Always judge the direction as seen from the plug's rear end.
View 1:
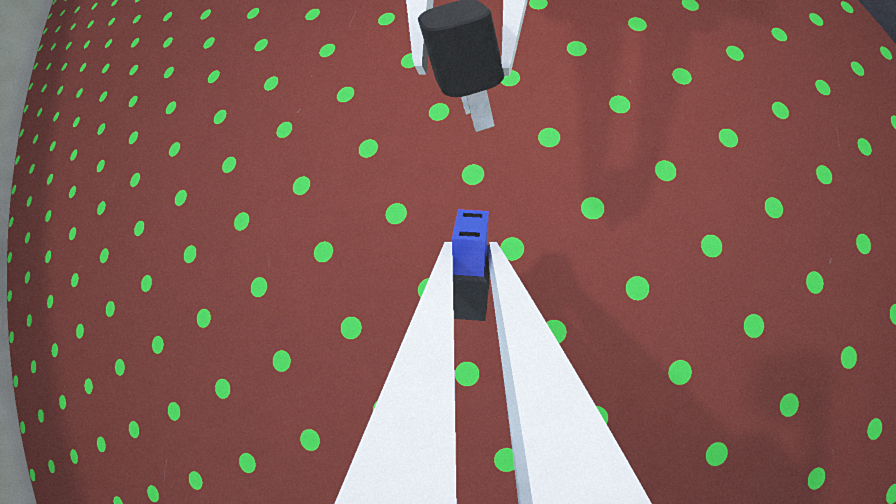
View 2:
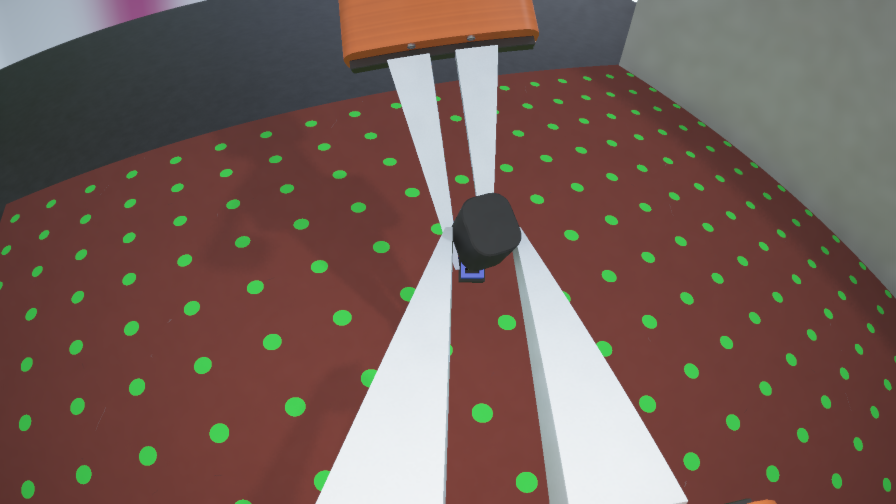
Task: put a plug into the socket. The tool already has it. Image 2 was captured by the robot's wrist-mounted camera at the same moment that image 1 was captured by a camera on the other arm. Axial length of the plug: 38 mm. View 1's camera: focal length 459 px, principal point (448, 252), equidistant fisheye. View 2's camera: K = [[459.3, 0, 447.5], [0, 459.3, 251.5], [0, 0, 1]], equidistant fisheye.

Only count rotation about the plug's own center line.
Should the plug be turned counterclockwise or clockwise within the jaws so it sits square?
Clockwise
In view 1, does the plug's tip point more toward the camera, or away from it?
Away
